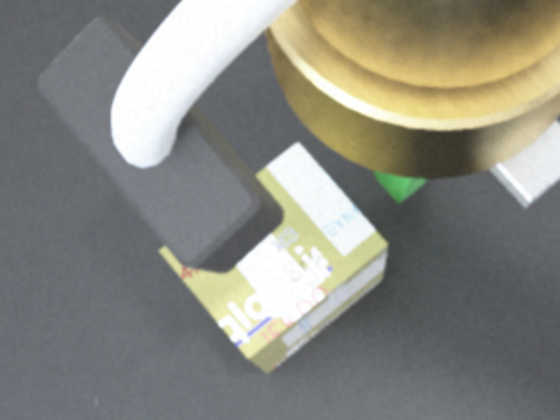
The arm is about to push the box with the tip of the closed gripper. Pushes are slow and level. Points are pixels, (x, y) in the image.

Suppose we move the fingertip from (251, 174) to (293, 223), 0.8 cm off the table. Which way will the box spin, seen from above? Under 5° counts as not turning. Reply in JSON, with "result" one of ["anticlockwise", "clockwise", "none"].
{"result": "clockwise"}
